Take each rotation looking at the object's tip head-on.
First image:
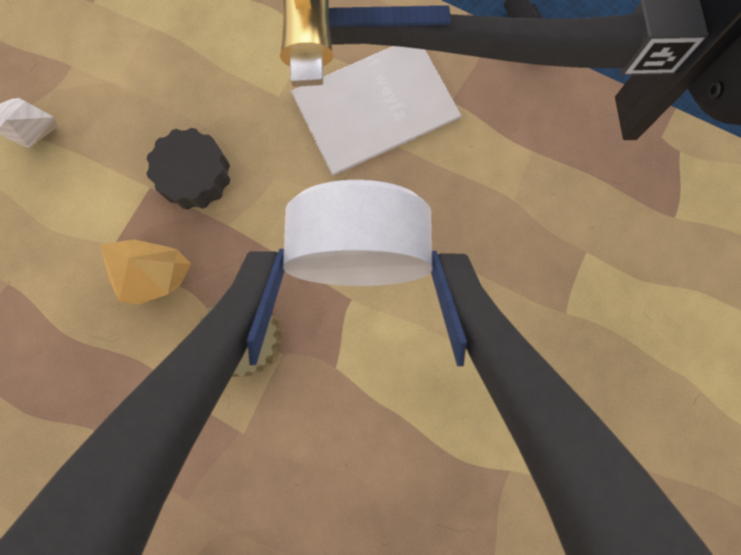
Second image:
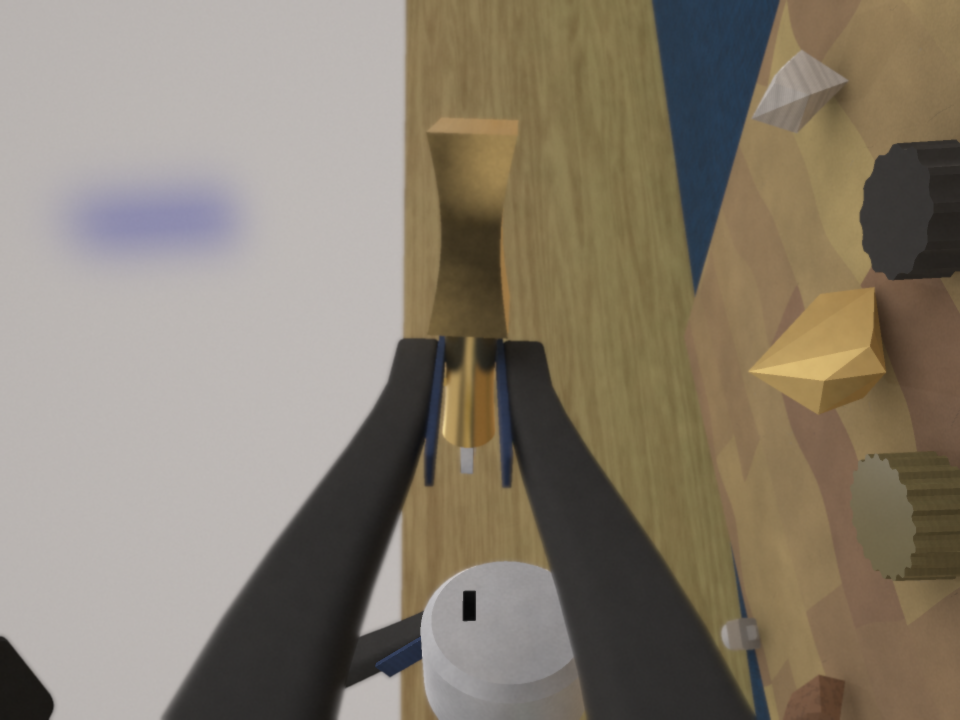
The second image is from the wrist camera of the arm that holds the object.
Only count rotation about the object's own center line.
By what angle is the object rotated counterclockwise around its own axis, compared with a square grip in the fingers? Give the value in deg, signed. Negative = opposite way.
3

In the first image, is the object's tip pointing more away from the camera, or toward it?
toward
